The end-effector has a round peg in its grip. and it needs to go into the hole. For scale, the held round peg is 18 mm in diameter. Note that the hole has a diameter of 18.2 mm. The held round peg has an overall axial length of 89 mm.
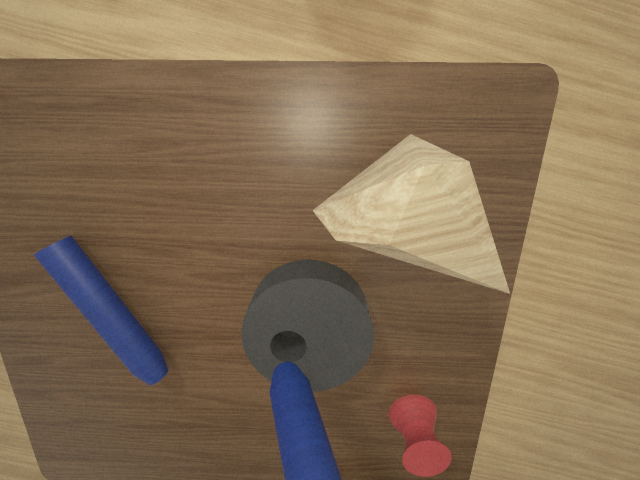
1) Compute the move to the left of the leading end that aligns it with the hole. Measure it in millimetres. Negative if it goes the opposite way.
0.7

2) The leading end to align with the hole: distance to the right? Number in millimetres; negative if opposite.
-0.7

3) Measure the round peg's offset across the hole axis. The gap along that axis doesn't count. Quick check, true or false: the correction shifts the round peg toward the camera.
True

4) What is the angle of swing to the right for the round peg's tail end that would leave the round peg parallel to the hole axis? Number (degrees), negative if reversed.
-16
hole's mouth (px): (288, 346)
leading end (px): (285, 372)
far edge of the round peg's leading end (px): (284, 383)
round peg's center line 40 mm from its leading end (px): (305, 449)
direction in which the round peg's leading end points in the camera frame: [-0.24, -0.34, 0.91]
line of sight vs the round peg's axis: 42 degrees

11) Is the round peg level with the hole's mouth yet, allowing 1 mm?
no
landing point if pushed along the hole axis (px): (288, 355)
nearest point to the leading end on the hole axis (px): (285, 363)
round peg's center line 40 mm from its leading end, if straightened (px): (274, 449)
